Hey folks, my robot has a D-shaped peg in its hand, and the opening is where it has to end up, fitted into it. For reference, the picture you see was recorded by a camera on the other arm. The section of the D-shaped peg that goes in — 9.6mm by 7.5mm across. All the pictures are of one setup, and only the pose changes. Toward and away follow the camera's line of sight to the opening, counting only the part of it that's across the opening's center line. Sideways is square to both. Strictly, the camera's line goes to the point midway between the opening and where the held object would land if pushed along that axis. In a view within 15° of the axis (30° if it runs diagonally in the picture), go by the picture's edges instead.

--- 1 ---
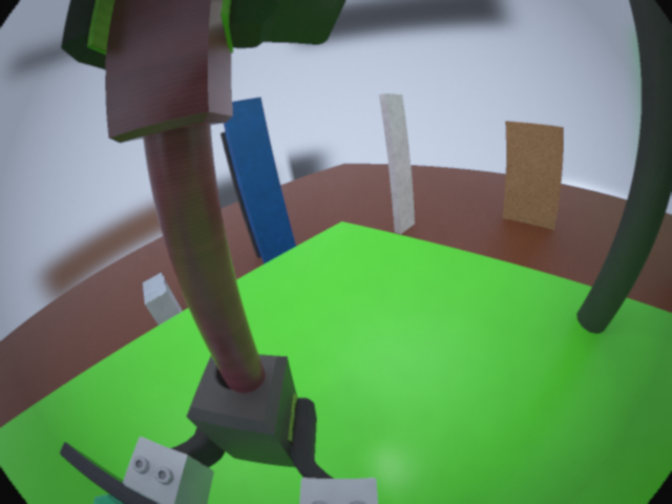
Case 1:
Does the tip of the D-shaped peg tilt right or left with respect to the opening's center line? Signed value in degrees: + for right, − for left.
0
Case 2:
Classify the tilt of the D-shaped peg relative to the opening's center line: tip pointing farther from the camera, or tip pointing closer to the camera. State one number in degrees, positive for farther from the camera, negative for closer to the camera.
0
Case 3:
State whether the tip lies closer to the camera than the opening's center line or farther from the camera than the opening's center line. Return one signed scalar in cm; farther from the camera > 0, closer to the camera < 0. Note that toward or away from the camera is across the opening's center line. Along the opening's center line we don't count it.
-0.27
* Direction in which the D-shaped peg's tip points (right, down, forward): [0.00, 0.88, 0.47]
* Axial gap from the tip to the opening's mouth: 0.02 cm

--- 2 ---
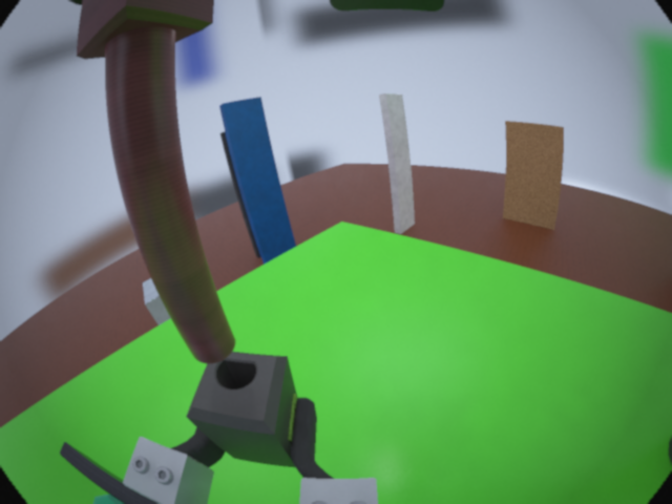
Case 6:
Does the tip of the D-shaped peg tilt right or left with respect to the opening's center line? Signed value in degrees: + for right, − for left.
1
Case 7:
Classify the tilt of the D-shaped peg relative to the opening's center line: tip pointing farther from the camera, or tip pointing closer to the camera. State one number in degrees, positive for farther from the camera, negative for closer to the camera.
2
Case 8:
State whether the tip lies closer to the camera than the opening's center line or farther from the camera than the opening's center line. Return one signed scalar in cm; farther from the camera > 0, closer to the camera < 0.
-0.22
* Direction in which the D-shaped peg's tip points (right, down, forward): [0.00, 0.86, 0.51]
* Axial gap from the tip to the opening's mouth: 1.33 cm

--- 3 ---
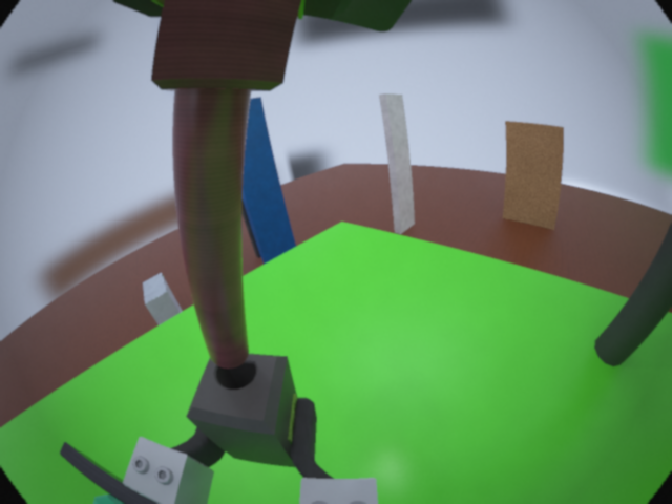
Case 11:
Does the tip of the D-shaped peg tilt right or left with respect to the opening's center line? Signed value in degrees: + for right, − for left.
-6
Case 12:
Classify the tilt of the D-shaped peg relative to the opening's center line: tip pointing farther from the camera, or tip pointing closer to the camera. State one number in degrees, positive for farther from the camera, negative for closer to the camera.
10
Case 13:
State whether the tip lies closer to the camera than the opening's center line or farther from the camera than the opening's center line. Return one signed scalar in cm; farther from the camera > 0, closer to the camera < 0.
0.19
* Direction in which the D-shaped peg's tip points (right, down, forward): [-0.19, 0.83, 0.52]
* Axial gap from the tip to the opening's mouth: 0.55 cm

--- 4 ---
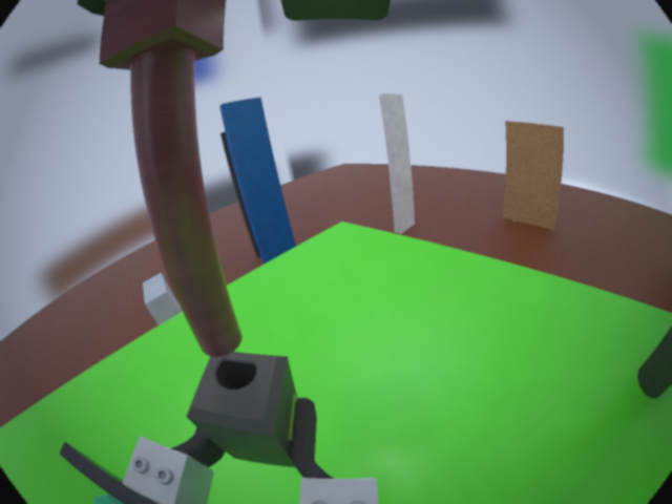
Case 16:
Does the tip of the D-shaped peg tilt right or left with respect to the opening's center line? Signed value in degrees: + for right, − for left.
0
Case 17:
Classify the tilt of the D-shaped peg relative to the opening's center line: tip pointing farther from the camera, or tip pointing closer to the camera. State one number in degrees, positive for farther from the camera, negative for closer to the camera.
0
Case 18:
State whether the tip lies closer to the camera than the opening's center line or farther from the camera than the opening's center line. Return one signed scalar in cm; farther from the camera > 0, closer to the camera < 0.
0.00
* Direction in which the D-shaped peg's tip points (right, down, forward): [0.00, 0.88, 0.47]
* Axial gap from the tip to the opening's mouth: 1.14 cm

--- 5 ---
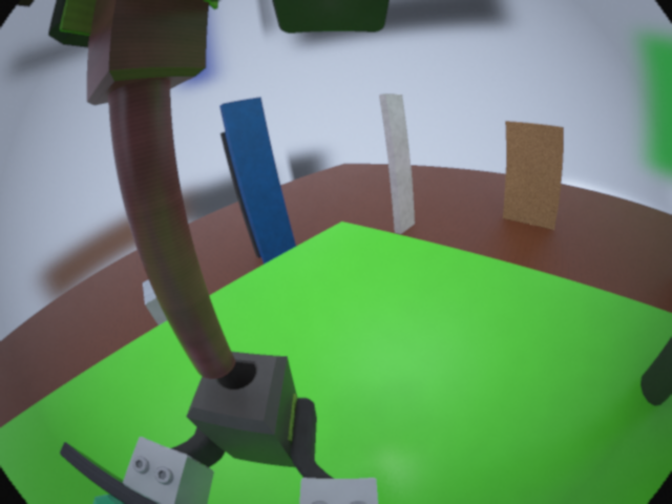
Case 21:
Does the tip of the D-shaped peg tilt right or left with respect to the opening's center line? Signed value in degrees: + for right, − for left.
0
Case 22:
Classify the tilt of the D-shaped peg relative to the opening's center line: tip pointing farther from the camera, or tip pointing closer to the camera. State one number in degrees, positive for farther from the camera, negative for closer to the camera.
0
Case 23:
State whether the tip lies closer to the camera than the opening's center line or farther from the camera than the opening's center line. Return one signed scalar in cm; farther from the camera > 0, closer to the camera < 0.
-0.08
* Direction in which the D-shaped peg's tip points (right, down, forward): [0.00, 0.88, 0.47]
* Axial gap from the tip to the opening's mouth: 0.71 cm

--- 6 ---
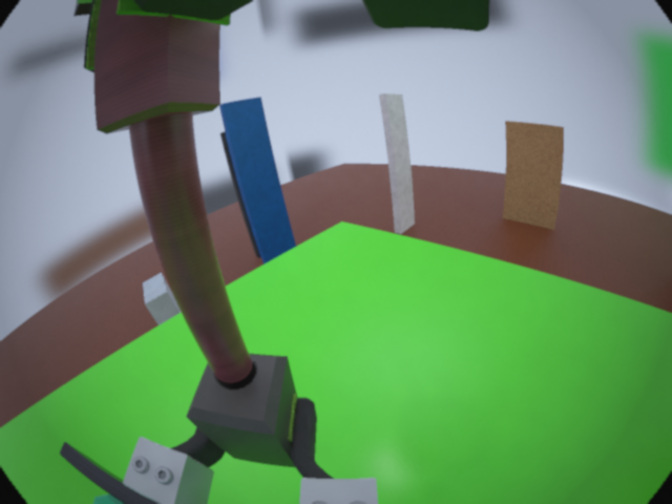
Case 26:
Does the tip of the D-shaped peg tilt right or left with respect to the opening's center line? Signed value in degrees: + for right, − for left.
1
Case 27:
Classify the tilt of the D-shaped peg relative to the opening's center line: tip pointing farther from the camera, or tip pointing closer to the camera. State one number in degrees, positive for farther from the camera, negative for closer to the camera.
0
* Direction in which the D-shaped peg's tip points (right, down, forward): [0.01, 0.88, 0.48]
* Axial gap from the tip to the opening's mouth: 0.22 cm

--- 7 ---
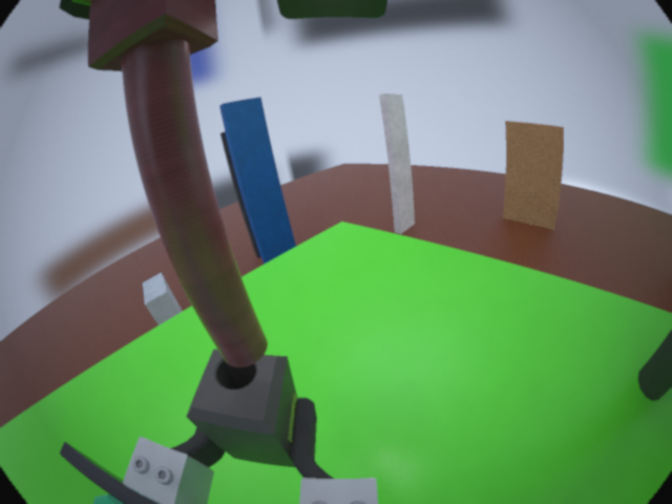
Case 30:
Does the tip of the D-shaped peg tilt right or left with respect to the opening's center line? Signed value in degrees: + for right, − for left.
6
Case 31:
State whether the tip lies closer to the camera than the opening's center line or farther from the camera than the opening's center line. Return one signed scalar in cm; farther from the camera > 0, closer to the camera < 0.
-0.50
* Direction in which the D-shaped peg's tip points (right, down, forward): [0.11, 0.87, 0.47]
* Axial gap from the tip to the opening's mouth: 1.19 cm
